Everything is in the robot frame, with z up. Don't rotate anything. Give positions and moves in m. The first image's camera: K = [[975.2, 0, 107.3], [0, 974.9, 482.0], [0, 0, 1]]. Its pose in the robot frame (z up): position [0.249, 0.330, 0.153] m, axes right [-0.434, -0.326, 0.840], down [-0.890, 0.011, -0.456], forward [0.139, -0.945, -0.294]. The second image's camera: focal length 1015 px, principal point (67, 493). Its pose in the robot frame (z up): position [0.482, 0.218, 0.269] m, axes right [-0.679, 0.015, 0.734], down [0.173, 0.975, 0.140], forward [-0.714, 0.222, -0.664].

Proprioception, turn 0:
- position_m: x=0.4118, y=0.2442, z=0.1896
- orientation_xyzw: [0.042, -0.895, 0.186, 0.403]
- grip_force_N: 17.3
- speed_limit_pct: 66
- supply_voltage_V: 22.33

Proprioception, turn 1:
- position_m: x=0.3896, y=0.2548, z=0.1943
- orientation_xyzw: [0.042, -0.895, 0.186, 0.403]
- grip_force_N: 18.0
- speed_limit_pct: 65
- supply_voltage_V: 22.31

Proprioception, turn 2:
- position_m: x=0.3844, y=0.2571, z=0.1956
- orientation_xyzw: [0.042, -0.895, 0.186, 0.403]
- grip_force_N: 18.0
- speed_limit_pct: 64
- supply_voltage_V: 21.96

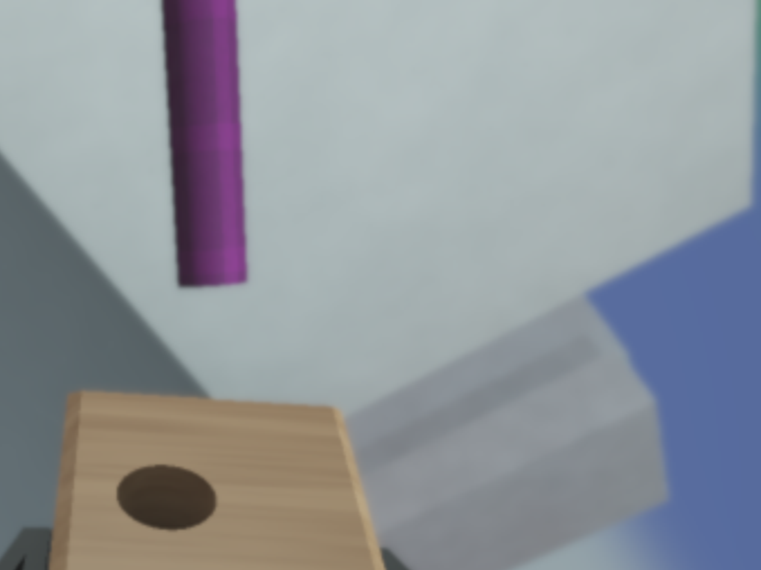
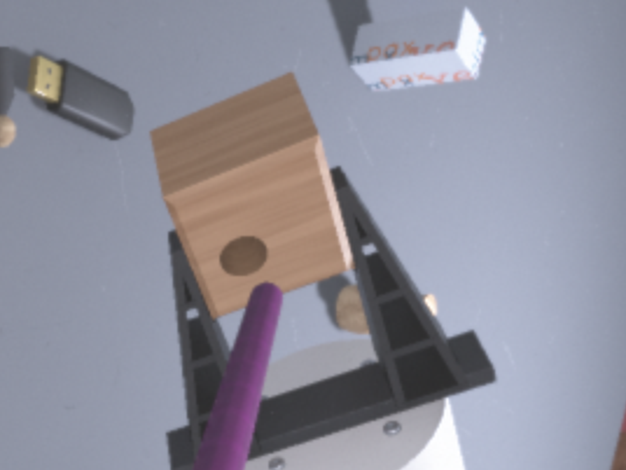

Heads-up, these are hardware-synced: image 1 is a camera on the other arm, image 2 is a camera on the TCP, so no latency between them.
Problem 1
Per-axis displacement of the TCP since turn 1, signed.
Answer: x=-0.0052, y=0.0023, z=0.0013
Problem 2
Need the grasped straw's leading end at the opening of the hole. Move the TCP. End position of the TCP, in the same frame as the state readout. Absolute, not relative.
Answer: x=0.3675, y=0.2476, z=0.1782
